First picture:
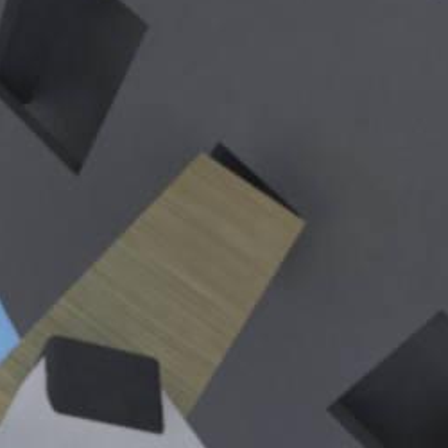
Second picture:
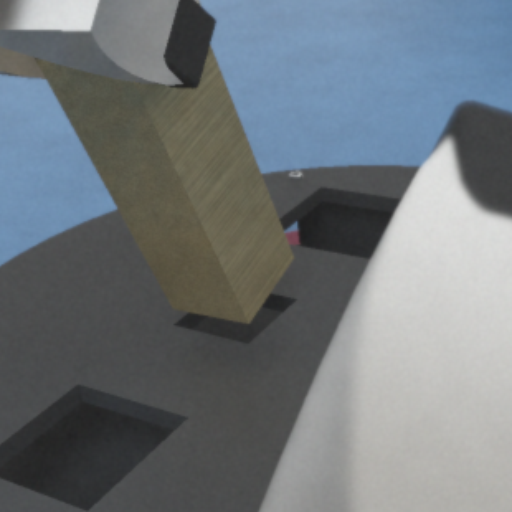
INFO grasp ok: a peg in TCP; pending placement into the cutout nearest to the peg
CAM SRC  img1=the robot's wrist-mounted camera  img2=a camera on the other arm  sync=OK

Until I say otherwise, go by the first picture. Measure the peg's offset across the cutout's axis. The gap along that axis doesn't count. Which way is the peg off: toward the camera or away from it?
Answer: Toward the camera, 5.0 mm.
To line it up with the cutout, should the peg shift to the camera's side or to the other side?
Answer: the other side
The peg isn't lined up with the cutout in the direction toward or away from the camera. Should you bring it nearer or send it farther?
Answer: Farther
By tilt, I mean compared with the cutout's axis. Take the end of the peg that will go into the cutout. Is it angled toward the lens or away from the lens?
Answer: Away from the lens
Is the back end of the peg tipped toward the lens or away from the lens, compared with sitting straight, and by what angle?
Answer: Toward the lens, 6°
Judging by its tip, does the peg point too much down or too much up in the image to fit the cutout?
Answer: up
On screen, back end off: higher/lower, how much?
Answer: Lower, 16°
